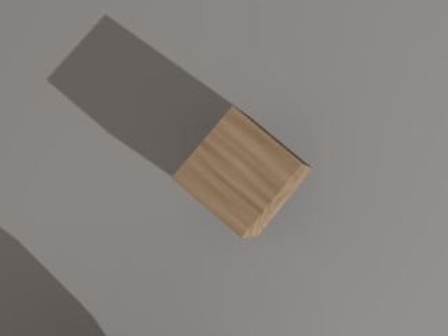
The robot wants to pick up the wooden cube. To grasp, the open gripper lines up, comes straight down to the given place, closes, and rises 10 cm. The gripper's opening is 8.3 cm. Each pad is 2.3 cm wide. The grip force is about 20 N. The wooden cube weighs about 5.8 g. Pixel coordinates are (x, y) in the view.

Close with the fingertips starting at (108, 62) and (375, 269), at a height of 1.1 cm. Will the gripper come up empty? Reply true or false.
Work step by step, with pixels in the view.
Way in: clear.
The fingers overlap it by 1.0 cm from their tips.
Width at the pads: 2.1 cm
Once gripped, the pads press on it head-on.
Weight: about 5.8 g
Center of mass: (245, 173), 0.1 cm horizontally from the middle of where it's gripped
The pads can hold that.
Answer: false
